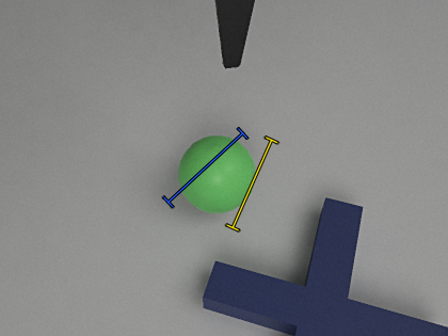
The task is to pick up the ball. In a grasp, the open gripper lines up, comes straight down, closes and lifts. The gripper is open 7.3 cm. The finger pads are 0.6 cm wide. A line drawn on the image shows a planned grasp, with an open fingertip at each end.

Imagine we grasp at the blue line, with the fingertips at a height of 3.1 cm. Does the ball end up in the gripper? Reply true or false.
true
